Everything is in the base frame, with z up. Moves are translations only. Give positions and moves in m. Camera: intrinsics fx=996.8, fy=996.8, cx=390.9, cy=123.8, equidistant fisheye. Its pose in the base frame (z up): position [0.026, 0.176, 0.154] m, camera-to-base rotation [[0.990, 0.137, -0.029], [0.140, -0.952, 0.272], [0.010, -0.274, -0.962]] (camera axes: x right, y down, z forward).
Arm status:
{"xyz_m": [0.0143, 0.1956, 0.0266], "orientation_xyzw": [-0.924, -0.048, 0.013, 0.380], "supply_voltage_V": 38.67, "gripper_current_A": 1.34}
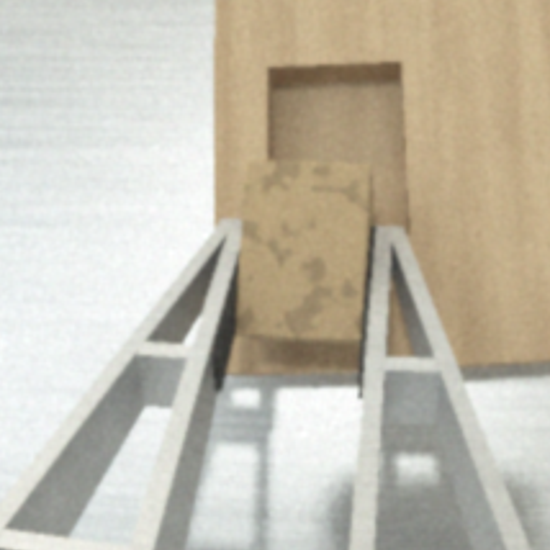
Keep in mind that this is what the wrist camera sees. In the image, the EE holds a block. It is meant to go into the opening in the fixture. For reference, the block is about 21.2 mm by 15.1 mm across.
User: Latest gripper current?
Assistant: 1.34 A
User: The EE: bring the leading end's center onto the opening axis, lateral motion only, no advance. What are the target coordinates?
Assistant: [0.0144, 0.2127, 0.0266]
